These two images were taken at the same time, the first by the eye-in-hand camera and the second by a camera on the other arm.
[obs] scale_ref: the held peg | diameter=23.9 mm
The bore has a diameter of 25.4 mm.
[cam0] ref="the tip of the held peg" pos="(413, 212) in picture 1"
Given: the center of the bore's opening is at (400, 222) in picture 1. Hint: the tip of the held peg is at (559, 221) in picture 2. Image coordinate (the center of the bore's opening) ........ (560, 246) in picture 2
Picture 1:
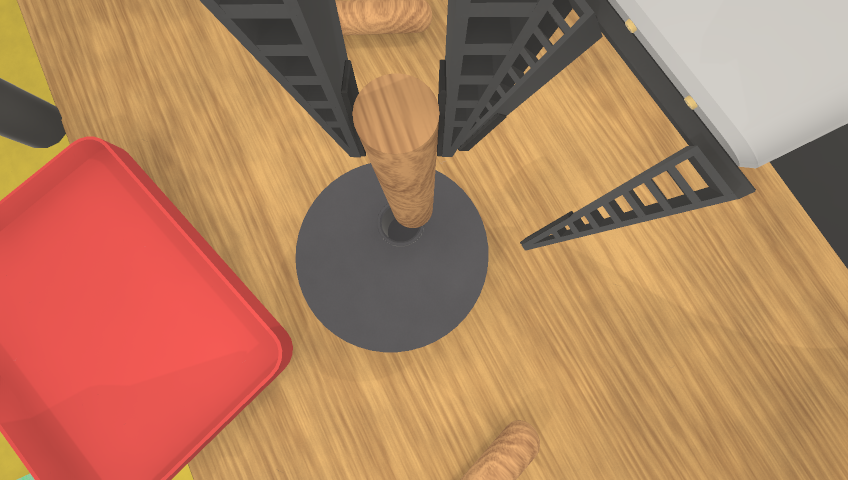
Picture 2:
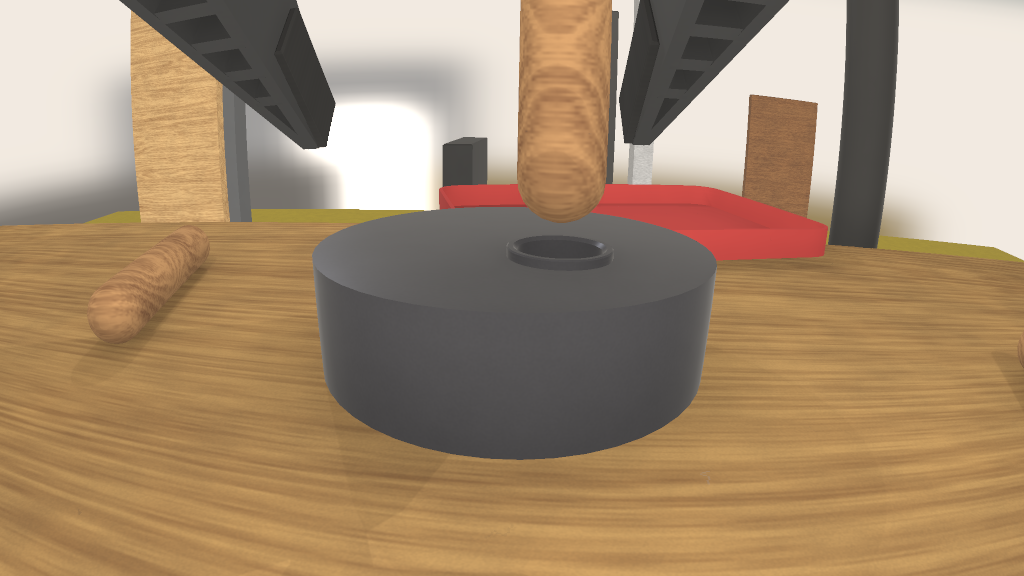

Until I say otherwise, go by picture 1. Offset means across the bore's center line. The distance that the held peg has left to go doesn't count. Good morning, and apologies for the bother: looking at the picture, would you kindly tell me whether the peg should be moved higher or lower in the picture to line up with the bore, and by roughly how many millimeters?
Lower, by 4.1 mm
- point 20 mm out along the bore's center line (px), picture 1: (398, 215)
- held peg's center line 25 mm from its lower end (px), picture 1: (411, 202)
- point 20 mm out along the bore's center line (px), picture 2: (562, 178)
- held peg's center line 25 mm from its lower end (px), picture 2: (563, 129)
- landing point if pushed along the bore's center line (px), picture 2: (558, 254)
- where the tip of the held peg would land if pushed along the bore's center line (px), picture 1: (414, 216)
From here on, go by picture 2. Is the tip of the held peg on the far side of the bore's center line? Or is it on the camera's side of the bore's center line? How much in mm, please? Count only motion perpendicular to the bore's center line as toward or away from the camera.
9.7 mm to the camera's side
